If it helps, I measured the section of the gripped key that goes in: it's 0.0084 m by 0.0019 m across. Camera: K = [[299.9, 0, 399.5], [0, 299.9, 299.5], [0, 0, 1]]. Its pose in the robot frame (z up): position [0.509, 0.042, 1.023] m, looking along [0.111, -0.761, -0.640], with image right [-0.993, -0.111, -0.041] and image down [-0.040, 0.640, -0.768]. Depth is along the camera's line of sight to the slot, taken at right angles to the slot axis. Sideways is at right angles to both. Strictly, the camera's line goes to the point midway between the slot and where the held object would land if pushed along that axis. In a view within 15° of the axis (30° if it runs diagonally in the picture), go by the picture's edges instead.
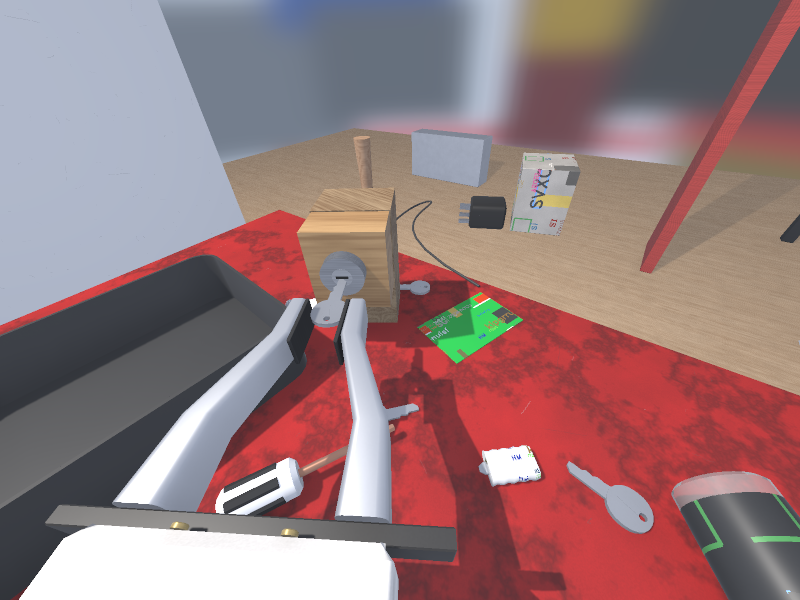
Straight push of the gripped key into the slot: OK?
Yes. It's lined up and straight, so push it straight in.

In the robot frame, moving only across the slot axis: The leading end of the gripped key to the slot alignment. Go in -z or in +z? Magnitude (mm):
0.0 mm

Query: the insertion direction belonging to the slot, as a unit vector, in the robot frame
[0.05, -1.00, 0.00]

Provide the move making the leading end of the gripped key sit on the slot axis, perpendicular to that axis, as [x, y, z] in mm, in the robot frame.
[0.0, 0.0, 0.0]

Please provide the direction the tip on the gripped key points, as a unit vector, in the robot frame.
[0.05, -1.00, 0.00]
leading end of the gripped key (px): (341, 280)
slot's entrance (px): (342, 277)
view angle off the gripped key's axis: 39°
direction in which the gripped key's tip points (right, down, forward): [0.06, -0.64, 0.77]
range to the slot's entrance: 21.2 cm
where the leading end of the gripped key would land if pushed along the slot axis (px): (342, 277)
